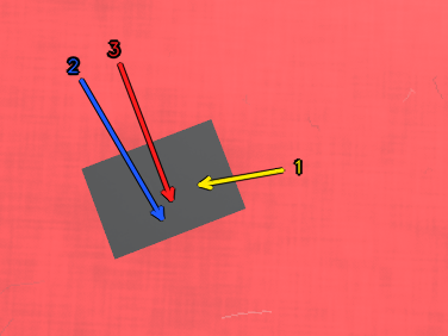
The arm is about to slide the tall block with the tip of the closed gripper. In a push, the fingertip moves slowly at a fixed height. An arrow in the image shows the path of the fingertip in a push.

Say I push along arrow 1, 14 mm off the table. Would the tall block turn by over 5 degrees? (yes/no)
no
